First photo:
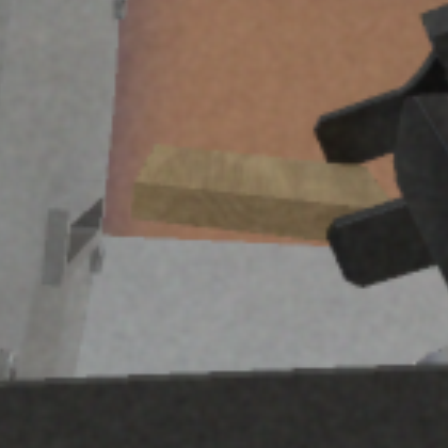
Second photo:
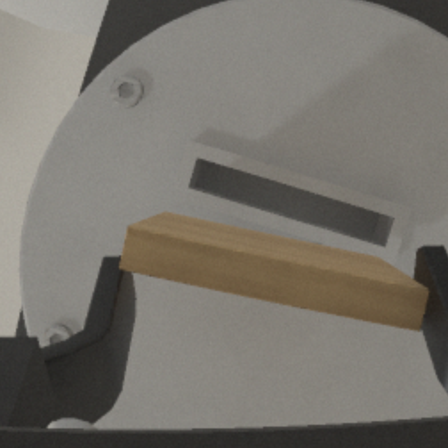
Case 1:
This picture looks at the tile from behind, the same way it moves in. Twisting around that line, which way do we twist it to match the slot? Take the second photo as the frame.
Clockwise.
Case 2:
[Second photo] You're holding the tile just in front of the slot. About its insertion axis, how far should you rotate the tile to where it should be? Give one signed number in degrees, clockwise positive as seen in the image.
+5°
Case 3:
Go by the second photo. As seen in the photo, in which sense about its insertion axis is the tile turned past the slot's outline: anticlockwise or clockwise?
anticlockwise
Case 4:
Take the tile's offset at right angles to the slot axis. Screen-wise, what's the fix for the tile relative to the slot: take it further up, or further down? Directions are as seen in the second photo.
Take it further up on the screen.
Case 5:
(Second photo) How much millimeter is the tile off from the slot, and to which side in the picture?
4.9 mm to the left
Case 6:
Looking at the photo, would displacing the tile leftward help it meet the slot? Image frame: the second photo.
No
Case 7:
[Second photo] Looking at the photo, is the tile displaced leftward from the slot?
Yes
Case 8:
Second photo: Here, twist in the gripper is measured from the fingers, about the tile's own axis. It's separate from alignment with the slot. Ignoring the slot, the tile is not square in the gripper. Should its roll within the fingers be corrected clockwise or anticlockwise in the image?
Anticlockwise
